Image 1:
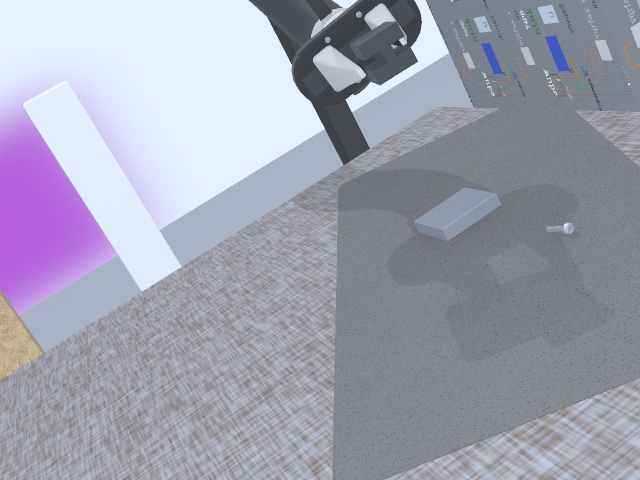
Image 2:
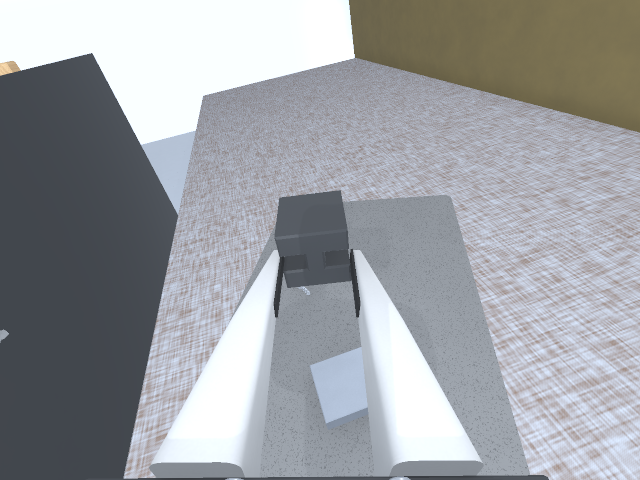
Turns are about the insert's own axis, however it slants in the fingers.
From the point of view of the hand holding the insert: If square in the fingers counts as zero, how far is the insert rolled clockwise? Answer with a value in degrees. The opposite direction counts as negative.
-7
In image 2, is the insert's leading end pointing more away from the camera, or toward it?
Away
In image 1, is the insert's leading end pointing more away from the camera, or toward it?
Toward
